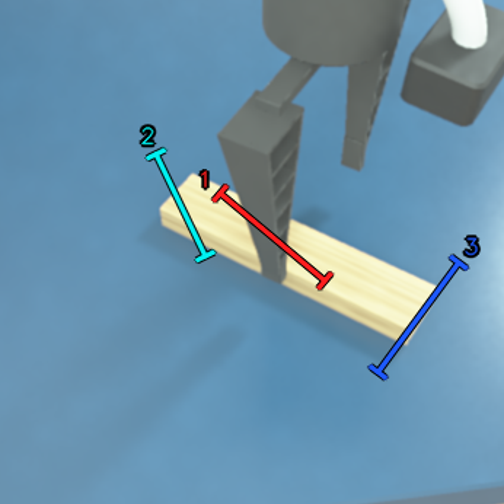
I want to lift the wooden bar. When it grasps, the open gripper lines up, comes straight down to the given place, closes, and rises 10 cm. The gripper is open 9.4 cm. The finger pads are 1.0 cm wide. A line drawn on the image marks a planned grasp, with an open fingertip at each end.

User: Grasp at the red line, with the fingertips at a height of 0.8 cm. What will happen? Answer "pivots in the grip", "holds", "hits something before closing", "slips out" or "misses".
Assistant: hits something before closing
